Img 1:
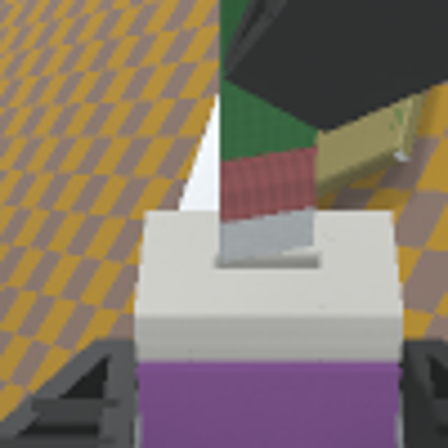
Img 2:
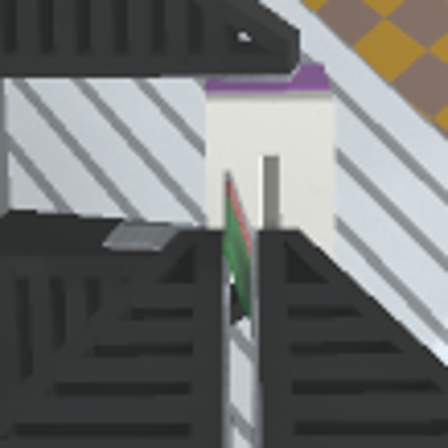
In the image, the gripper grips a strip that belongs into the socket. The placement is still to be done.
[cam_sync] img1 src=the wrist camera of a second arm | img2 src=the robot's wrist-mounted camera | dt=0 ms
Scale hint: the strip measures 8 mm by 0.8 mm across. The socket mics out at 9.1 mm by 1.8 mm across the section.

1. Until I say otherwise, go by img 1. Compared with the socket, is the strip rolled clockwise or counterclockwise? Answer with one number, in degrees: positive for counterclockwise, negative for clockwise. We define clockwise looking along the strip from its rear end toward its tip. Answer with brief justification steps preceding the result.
Across its tip, its midline runs from (221, 259) to (312, 243)
Matched to the socket, that would run from (219, 251) to (314, 252)
So it's rolled about 18° counterclockwise
Final answer: +18
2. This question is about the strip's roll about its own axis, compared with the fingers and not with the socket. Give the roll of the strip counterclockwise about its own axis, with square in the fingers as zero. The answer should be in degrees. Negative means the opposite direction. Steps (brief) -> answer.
Across its tip, its midline runs from (221, 259) to (312, 243)
Square in the fingers, that would run from (219, 251) to (314, 252)
So it's rolled about 18° counterclockwise
Final answer: +18
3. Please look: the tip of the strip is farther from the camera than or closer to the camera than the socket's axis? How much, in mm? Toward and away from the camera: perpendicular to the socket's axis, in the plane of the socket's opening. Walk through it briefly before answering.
Img 1: tip at (267, 251), socket at (268, 260)
Img 2: tip at (238, 201), socket at (270, 192)
Let g be the gap along the axis, d the offset away from img 1's camera, and s the offset to the right in img 1
s ≈ -0.1 mm
In img 1 it looks 0.8 mm out along the axis: 0.8 g + 0.6 d = 0.8
In img 2 it looks -3.8 mm across the axis (right is positive): 1.0 d - 0.08 s = -3.8
Solving: g = 3.9 mm, d = -3.8 mm
Final answer: 3.8 mm closer
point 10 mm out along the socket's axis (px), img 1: (268, 165)
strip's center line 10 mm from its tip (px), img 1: (268, 151)
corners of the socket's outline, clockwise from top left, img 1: (217, 254), (320, 254), (320, 267), (216, 267)
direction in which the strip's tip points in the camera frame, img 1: [-0.01, 0.83, 0.56]
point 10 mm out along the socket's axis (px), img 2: (272, 218)
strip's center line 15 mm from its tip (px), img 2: (237, 244)
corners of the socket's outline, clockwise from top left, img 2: (262, 156), (277, 156), (278, 229), (263, 229)
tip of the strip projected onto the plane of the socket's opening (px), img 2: (238, 192)
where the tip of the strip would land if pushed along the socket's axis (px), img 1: (267, 287)
